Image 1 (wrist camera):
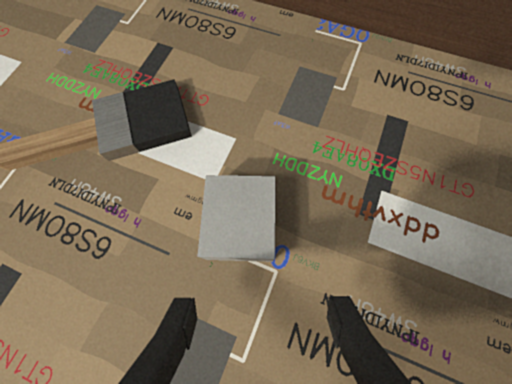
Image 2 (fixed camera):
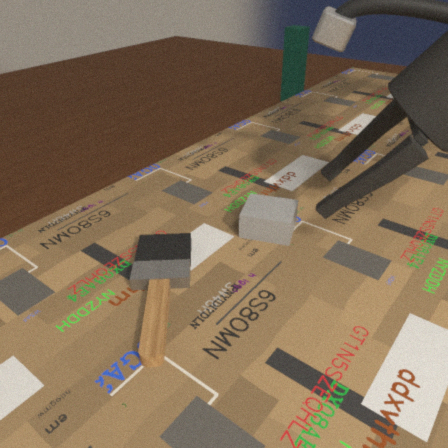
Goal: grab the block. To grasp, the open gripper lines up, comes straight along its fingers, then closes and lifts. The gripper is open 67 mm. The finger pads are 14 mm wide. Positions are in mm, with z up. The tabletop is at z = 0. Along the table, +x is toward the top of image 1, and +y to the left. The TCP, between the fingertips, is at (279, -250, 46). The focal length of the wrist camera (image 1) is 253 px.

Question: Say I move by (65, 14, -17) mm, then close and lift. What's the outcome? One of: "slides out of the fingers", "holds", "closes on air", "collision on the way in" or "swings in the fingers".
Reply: holds

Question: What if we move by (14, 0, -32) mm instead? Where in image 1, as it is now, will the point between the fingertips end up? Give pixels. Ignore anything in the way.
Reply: (261, 277)

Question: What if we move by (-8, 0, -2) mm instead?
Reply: (261, 323)

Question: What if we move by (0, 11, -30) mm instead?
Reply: (244, 302)

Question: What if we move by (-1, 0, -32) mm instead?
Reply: (261, 304)
